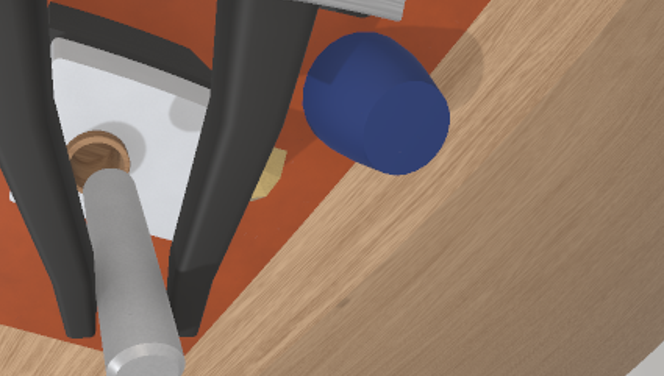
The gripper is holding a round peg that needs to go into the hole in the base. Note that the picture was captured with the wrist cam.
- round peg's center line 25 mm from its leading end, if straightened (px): (116, 225)

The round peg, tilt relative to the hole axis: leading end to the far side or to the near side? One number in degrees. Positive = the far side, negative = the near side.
0
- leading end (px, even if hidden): (108, 188)
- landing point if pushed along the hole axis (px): (103, 160)
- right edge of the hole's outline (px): (124, 162)

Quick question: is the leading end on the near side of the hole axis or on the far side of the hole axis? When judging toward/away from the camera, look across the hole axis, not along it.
near side
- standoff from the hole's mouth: 23.6 mm

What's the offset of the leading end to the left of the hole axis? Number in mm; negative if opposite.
-3.2

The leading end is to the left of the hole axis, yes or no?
no
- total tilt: 0°
